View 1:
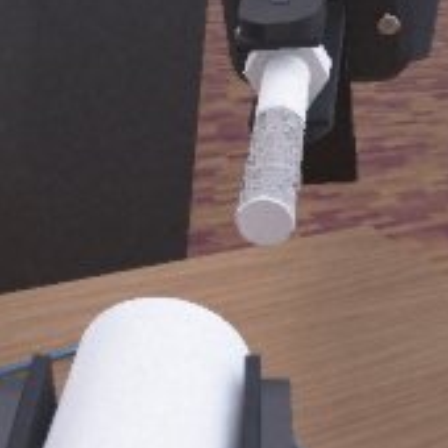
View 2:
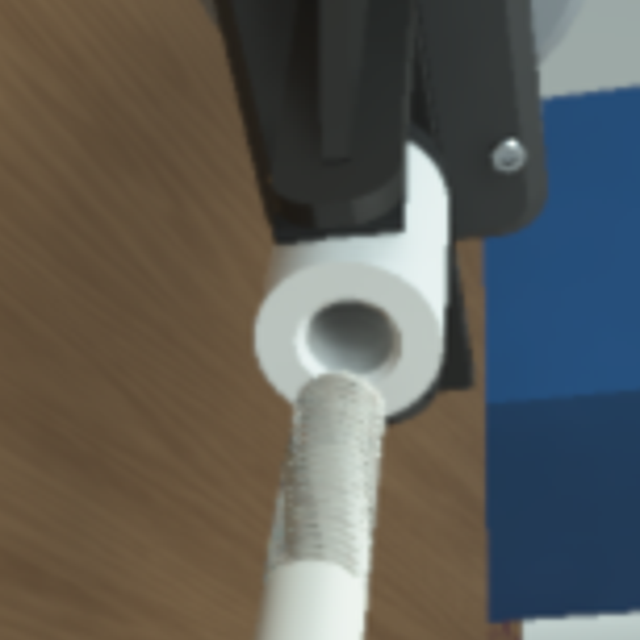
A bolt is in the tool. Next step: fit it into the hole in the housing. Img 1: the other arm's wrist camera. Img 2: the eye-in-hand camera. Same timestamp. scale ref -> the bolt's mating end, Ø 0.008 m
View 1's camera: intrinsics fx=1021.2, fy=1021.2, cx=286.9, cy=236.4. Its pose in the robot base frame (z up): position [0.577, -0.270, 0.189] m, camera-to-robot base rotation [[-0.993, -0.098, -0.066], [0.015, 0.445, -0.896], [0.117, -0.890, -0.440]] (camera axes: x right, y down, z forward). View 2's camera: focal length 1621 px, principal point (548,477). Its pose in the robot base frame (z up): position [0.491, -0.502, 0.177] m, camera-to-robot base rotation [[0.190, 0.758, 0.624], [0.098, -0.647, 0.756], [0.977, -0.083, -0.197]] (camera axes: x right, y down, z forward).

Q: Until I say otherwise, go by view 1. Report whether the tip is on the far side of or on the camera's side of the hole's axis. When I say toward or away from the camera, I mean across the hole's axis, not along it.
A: camera's side

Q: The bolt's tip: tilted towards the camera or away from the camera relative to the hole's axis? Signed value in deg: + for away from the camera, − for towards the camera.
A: -0.1
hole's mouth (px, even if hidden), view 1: (165,366)
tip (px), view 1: (264,223)
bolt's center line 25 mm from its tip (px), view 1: (278,132)
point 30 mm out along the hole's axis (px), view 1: (199,219)
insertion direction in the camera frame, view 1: [-0.06, 0.56, -0.82]
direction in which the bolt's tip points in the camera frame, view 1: [-0.06, 0.56, -0.83]
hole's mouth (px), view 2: (349,343)
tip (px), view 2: (339,406)
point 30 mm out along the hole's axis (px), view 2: (327,515)
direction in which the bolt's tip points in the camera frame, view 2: [-0.03, -0.58, 0.81]
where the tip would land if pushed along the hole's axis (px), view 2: (357,264)
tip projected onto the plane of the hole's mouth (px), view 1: (246,354)
